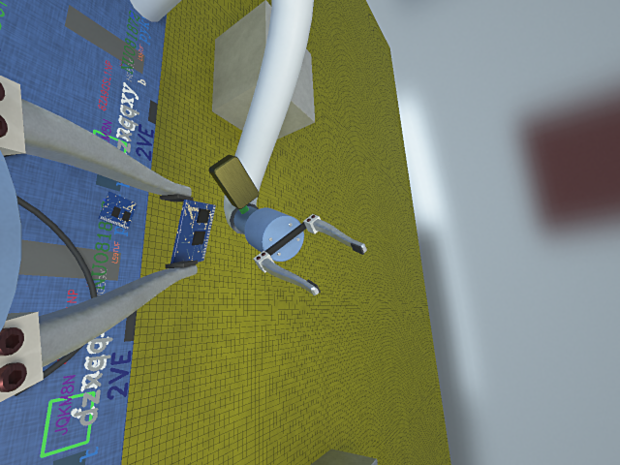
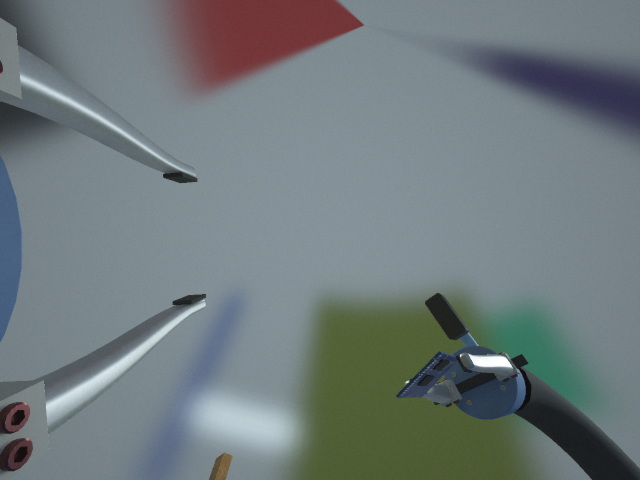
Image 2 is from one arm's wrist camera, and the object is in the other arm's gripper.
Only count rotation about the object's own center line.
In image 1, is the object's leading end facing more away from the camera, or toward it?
Away
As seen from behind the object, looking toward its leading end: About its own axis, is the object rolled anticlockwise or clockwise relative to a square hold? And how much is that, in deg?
17° clockwise
